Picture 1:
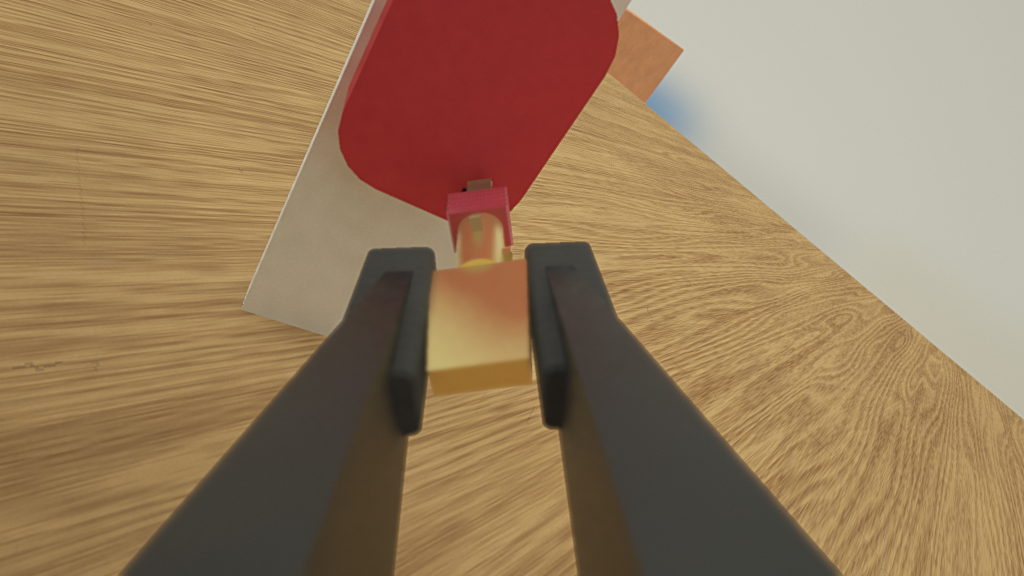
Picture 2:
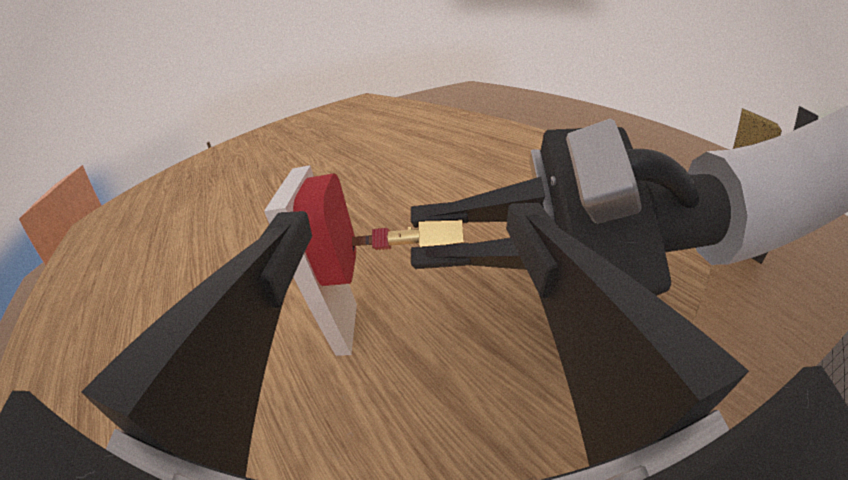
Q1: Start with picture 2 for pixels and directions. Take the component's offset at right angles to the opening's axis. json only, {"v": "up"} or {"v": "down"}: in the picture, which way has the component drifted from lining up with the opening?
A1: {"v": "up"}
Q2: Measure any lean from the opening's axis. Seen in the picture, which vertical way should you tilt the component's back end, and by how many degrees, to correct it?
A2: Up, 2°
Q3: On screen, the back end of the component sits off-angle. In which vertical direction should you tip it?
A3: Up
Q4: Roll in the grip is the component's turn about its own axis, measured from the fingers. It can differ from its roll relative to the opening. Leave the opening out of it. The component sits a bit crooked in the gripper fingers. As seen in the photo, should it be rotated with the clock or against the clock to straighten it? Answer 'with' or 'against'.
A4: with
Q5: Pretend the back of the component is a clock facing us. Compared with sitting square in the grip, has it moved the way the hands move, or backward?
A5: It has moved backward, 6°.
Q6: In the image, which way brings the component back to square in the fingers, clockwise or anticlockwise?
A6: clockwise
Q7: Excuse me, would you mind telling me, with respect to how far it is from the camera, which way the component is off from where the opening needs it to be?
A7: Too near the camera
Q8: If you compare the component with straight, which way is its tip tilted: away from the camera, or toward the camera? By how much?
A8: Away from the camera, 9 degrees
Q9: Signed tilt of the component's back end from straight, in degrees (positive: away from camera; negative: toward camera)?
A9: -9°
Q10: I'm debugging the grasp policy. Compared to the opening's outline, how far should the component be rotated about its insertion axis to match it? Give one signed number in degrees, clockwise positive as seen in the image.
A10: 38°
